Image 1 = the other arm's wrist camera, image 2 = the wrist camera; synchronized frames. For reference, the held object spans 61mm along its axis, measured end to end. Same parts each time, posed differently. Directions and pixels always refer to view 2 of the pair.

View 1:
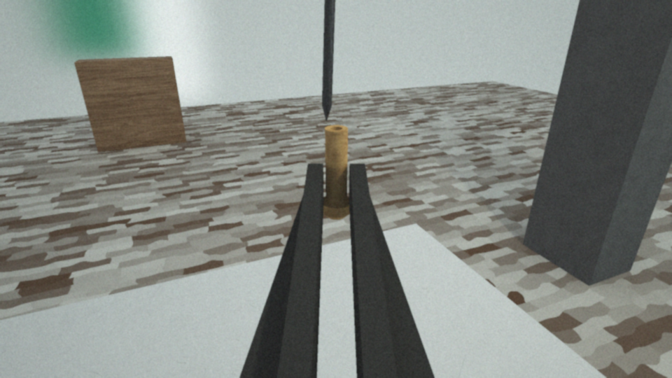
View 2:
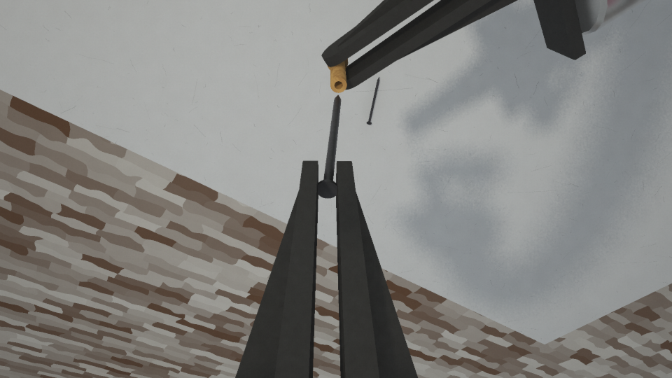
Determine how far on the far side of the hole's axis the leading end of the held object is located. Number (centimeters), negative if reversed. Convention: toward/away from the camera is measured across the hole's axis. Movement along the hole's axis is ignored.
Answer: 0.36

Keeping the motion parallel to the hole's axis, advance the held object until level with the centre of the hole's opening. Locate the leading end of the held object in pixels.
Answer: (338, 93)

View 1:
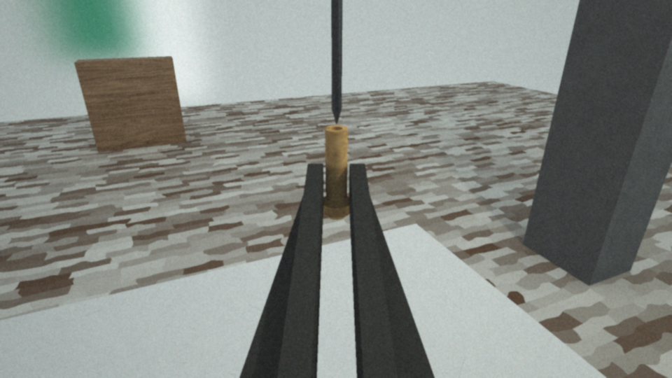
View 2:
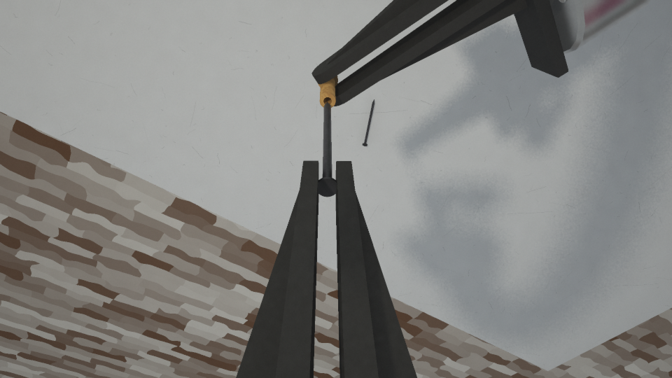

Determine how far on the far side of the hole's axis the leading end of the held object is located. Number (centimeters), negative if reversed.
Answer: 0.00

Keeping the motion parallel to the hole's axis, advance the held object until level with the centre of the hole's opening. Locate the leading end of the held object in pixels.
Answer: (327, 101)

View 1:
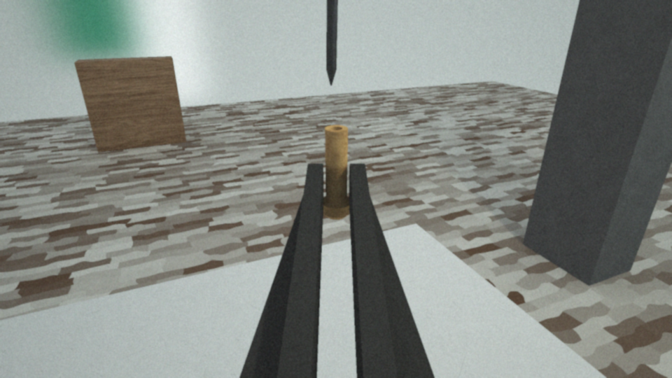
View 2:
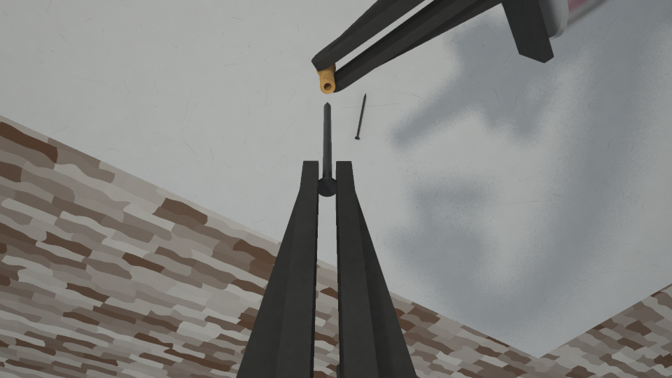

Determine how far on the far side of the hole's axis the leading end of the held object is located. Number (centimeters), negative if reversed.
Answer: 0.21

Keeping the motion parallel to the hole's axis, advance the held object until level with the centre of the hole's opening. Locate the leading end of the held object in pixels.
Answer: (326, 91)

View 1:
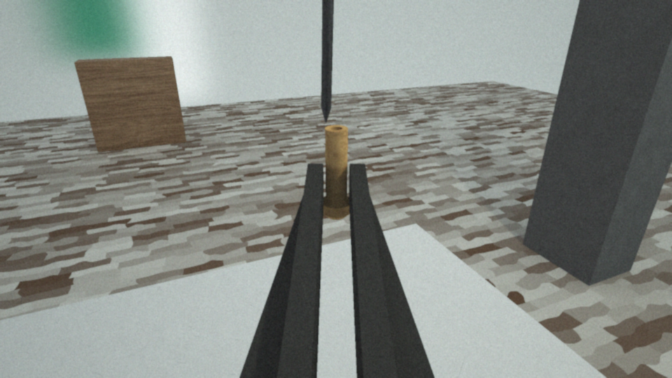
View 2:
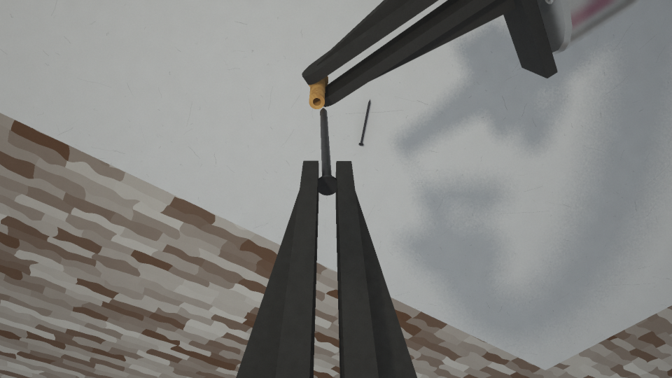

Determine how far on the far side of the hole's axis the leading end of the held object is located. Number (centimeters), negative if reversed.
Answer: 0.17

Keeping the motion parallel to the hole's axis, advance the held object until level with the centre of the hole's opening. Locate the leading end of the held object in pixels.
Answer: (323, 106)
